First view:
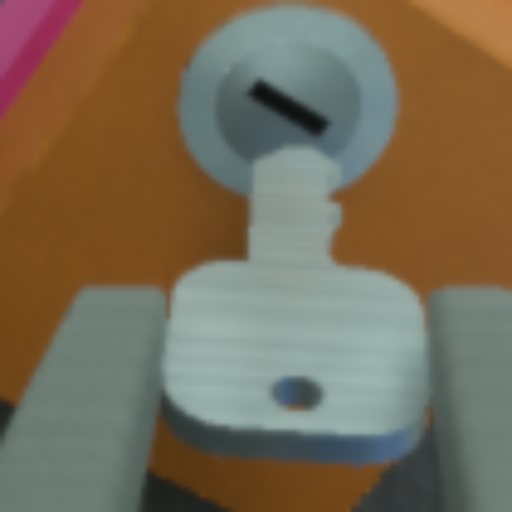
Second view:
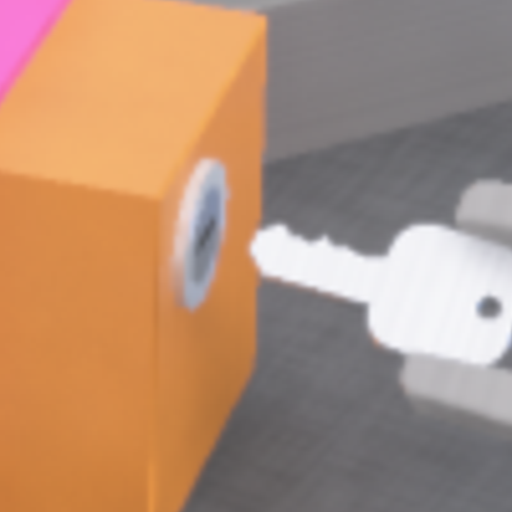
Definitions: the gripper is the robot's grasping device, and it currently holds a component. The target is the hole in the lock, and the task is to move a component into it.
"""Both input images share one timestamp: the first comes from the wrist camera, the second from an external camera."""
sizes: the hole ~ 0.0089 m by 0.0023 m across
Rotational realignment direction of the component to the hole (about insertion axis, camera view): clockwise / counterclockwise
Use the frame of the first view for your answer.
clockwise
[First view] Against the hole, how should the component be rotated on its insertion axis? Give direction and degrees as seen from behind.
Clockwise 31°
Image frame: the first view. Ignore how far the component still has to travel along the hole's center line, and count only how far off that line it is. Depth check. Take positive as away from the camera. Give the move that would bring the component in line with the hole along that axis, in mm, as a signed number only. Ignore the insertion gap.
-2
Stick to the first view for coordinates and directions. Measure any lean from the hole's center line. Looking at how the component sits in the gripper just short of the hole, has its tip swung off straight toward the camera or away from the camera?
Its tip has swung 4° toward the camera.
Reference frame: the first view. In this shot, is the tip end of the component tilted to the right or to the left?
It's tilted to the right.
